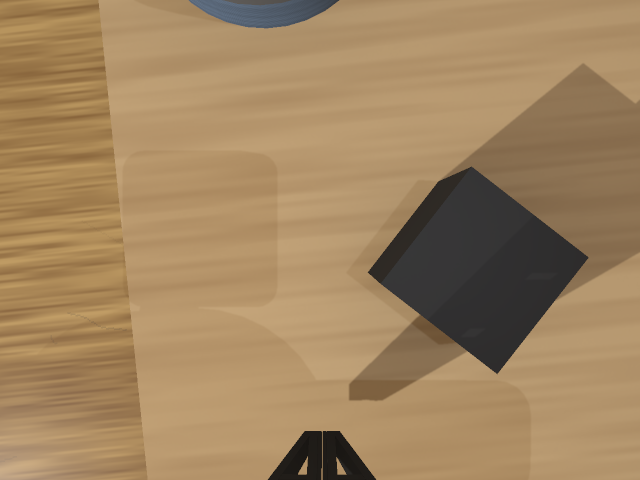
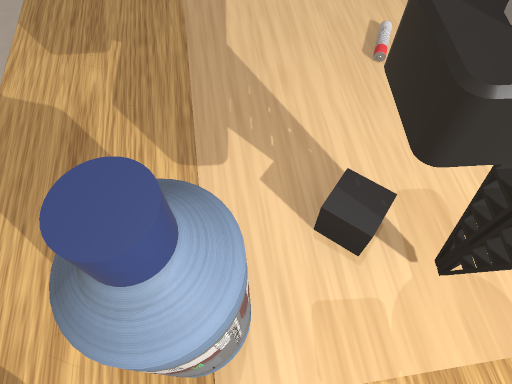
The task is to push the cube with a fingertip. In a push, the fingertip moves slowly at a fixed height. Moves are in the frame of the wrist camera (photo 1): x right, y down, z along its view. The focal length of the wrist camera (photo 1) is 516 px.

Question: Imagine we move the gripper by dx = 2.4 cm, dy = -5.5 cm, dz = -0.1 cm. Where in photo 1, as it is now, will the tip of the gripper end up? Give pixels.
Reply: [413, 232]

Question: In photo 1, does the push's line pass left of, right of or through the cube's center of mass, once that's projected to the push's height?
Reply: Left of it

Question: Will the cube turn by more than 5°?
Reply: Yes.

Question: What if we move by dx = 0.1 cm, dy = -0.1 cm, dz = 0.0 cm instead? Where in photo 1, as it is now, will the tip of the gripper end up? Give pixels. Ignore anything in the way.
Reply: [324, 436]
